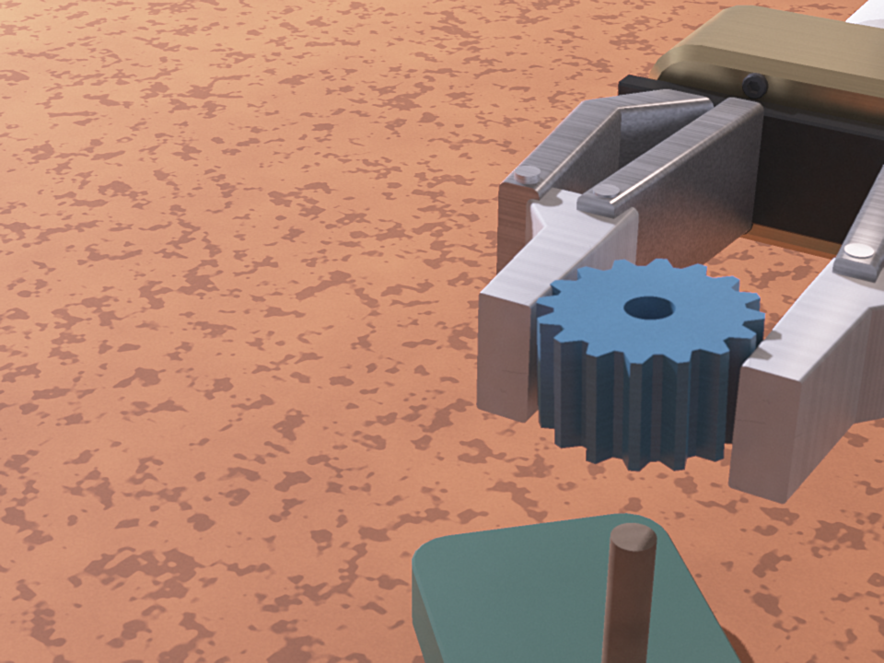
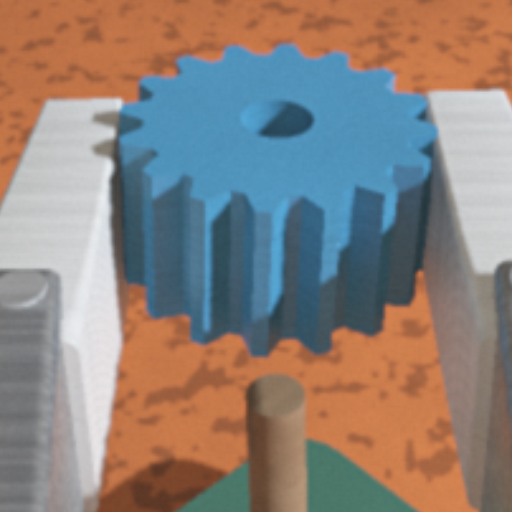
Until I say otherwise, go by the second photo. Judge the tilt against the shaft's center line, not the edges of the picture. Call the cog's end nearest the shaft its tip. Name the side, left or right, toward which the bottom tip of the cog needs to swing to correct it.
right

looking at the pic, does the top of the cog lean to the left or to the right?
right

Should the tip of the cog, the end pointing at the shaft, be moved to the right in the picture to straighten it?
Yes

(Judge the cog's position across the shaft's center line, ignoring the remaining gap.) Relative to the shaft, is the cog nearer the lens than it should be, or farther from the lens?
Nearer

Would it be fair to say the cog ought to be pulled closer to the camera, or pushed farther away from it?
pushed
